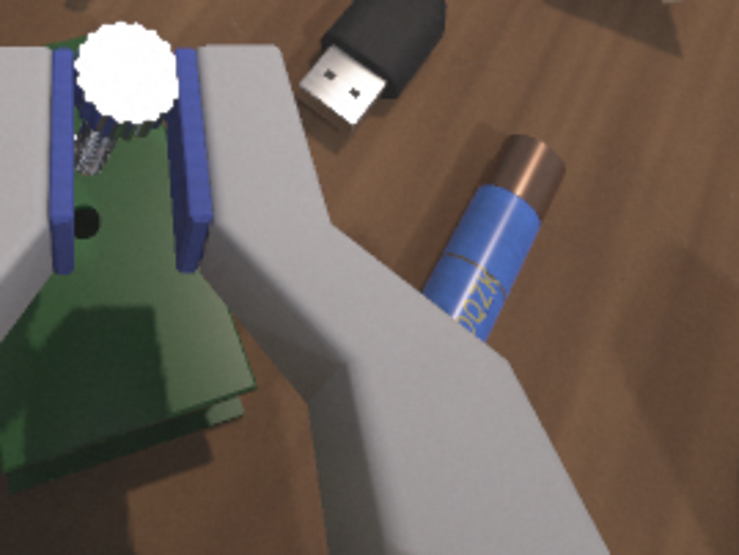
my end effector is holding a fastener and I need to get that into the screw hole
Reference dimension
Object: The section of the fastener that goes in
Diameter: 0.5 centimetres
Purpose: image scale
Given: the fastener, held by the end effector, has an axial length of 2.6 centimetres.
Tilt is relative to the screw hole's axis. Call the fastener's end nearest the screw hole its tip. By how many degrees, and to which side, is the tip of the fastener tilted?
10.2° to the left

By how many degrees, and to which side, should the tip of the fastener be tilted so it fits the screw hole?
10.2° to the right

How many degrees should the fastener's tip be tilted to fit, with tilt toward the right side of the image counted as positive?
10.2°

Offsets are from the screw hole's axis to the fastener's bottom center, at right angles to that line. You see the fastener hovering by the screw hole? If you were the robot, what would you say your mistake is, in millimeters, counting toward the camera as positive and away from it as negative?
+2 mm

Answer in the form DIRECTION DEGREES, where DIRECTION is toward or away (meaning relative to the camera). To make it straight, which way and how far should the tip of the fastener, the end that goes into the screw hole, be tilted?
toward 3.8
